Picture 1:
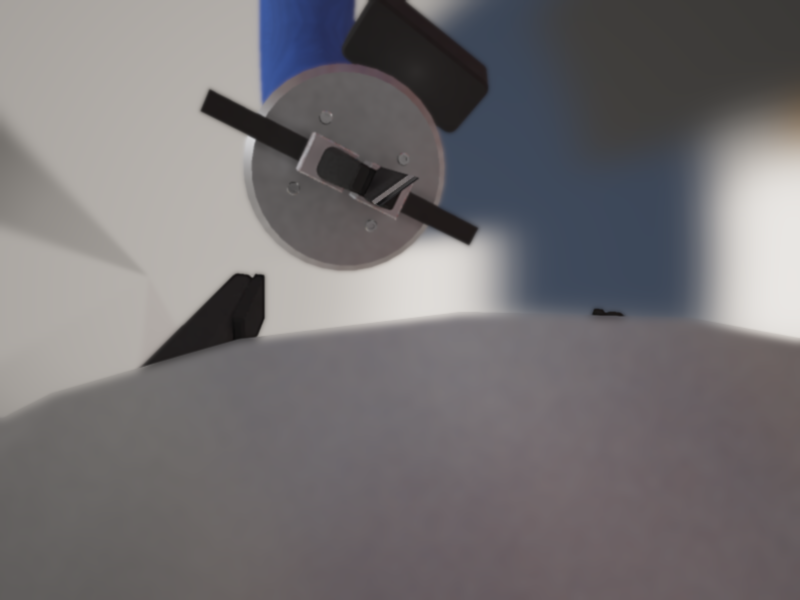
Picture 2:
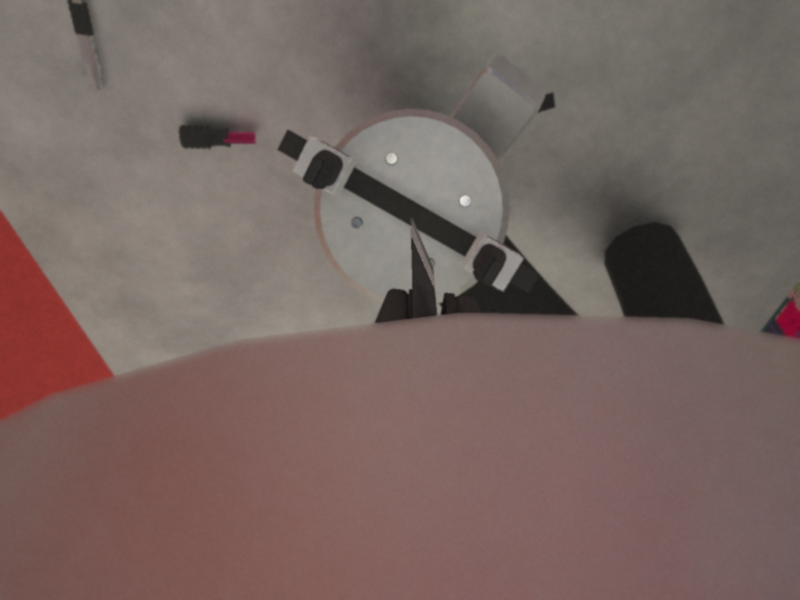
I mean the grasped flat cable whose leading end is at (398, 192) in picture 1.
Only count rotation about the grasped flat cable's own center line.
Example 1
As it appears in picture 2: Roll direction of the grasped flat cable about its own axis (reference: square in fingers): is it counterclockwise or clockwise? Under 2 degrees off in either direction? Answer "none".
counterclockwise

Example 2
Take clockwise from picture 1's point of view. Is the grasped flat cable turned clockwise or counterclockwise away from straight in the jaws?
clockwise

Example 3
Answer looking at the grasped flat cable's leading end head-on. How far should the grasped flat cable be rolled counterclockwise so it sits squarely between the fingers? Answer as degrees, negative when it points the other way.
29

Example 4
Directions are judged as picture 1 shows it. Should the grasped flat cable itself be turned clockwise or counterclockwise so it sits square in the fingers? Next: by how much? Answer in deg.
counterclockwise, 29 degrees
